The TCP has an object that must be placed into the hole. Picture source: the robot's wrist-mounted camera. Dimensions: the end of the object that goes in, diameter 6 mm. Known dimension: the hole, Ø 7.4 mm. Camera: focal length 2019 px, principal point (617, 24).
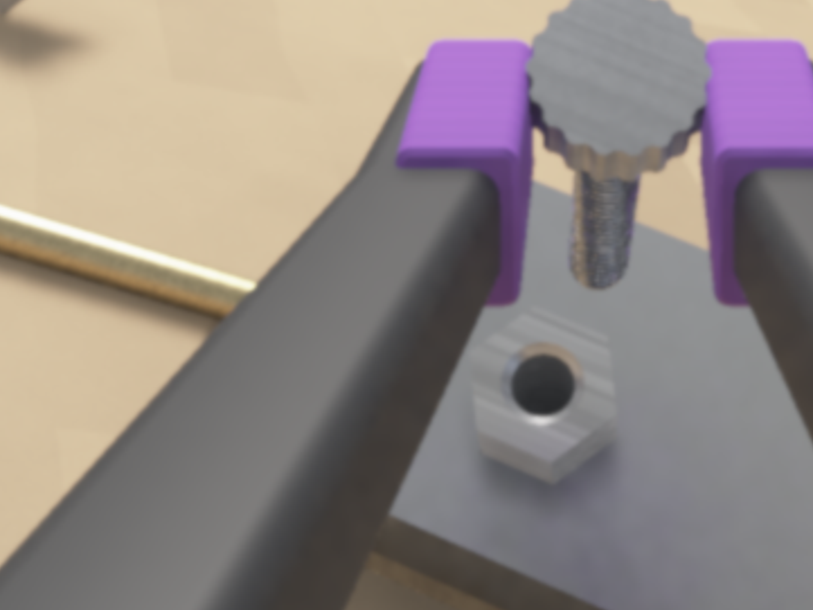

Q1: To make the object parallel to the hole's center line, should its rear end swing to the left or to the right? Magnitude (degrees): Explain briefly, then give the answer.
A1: Tip at (598, 262)
30 mm back along its center line: (611, 144)
If it were straight, that would be at (595, 143)
The difference has a component of 15.9 px to the right
At about 11.9 px/mm, that's 15.9 / 11.9 = 1.3 mm
Its rear end leans asin(1.3 / 30) = 2° that way, so its tip points to the left
Final answer: Left, 2°
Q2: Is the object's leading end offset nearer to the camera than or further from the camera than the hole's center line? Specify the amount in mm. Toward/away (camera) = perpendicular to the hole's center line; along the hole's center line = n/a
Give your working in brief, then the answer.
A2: Tip at (598, 262), hole at (542, 382)
Gap along the axis ≈ 35.9 mm
Pushed straight in, it lands at (600, 368)
Its miss has a component of 9.7 px further from the camera
Scale that way ≈ 8.61 px/mm
Offset = 9.7 / 8.61 = 1.1 mm
Final answer: Further, 1.1 mm
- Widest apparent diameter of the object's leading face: 59 px
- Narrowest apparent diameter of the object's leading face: 56 px
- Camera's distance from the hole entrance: 23.2 cm
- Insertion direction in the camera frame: [0.00, 0.44, 0.90]
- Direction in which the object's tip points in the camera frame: [-0.04, 0.44, 0.90]
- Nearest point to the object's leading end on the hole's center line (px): (530, 279)
